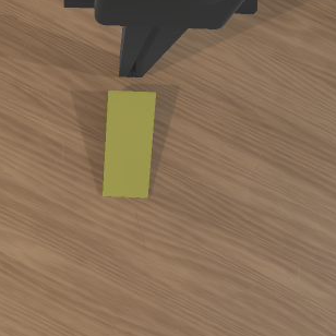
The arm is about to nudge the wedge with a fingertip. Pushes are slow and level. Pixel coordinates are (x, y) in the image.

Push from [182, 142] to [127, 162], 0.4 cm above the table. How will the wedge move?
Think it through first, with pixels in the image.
In the image, it goes mostly left.
The center of mass is at [128, 133].
The push's line passes below the center of mass.
Pushing left, below the center of mass, turns it clockwise.
Answer: It slides, and turns clockwise by about 35° (seen from above).
